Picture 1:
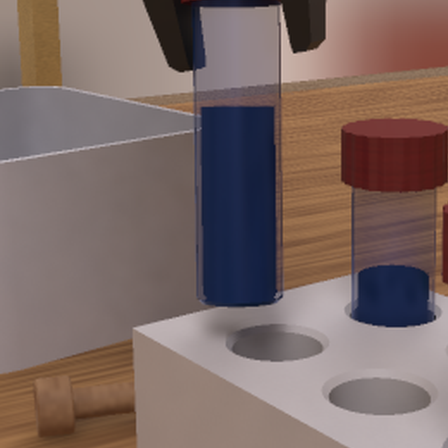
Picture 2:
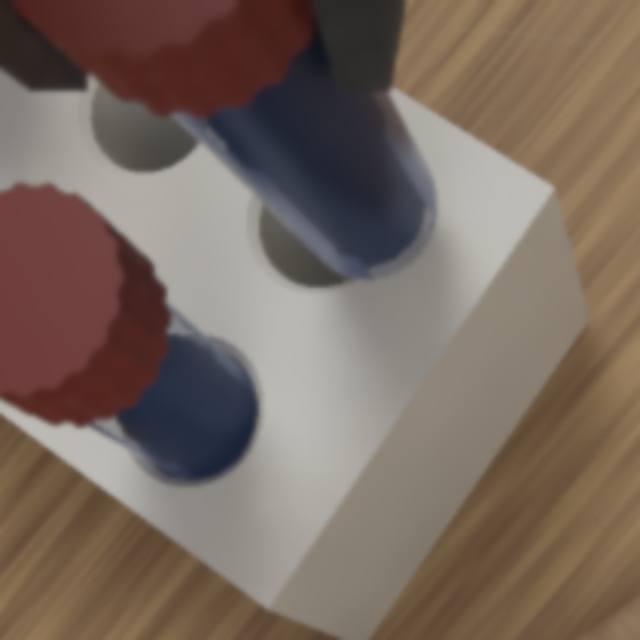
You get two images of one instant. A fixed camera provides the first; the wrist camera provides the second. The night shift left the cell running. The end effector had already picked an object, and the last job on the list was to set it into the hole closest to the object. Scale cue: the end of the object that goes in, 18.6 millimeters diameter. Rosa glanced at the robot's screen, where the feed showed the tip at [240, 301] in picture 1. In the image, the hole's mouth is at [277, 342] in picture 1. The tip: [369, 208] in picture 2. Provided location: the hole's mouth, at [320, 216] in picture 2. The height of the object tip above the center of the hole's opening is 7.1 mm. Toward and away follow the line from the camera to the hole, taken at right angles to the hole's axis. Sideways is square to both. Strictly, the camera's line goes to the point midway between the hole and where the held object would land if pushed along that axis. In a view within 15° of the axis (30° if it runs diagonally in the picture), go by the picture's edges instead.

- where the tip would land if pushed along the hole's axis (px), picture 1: [240, 332]
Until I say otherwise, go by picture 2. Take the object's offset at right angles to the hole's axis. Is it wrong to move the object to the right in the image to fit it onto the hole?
Yes
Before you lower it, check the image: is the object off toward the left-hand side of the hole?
No
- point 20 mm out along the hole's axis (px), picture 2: [267, 139]
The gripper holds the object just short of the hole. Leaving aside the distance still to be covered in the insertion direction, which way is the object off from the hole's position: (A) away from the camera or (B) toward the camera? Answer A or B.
B
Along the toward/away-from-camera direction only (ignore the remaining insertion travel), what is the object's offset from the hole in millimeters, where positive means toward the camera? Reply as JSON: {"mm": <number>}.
{"mm": 7.6}
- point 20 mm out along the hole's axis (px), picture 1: [276, 250]
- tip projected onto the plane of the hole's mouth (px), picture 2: [384, 232]
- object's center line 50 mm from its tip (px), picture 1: [237, 65]
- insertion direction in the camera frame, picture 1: [0.02, 0.98, 0.22]
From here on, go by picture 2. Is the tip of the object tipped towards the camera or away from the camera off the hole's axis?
away
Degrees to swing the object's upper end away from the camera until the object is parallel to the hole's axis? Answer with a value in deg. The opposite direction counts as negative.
10.1
